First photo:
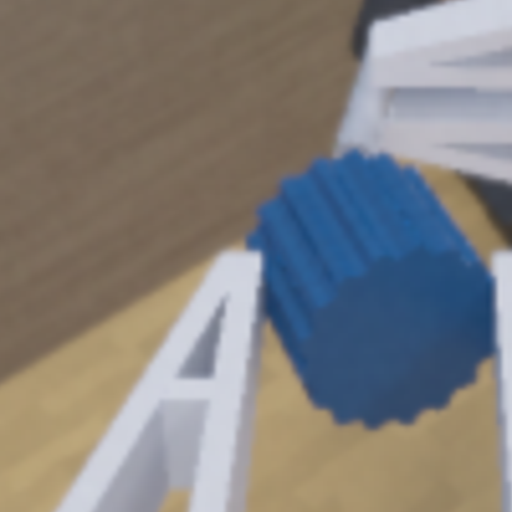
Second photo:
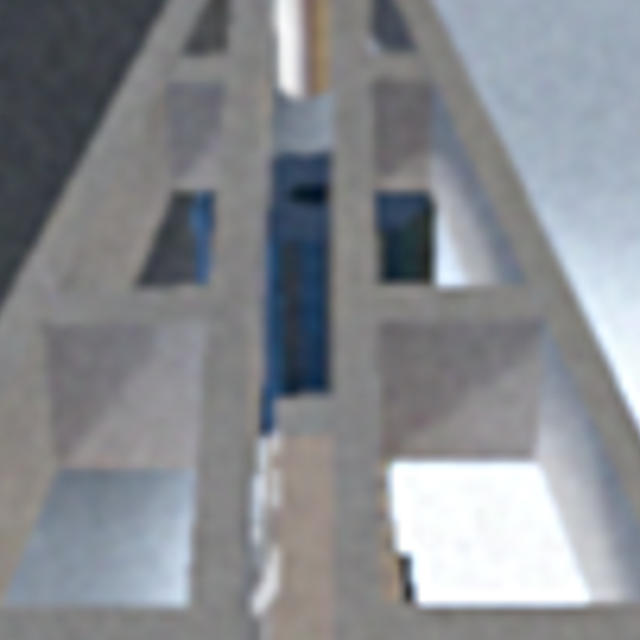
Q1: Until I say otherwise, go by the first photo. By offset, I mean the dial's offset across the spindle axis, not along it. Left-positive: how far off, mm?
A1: -1 mm
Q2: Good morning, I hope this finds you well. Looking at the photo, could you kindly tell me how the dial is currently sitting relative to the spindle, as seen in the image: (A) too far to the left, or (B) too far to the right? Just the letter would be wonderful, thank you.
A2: B
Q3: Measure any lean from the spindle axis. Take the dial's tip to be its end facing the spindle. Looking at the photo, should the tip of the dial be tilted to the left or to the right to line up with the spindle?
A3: To the right.
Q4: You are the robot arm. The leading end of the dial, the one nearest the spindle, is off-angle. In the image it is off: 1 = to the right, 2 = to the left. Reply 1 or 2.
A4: 2
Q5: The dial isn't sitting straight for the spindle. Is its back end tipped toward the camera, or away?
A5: Toward
